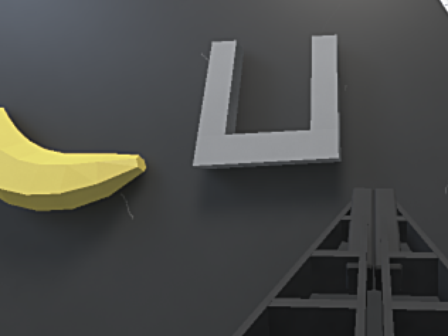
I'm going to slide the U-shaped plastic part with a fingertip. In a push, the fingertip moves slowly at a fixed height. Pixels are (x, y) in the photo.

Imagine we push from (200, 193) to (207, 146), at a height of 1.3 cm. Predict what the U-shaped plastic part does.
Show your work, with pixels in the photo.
In the photo, it goes mostly up.
The center of mass is at (272, 110).
The push's line passes left of the center of mass.
Pushing up, left of the center of mass, turns it clockwise.
Answer: It slides, and turns clockwise by about 10° (seen from above).
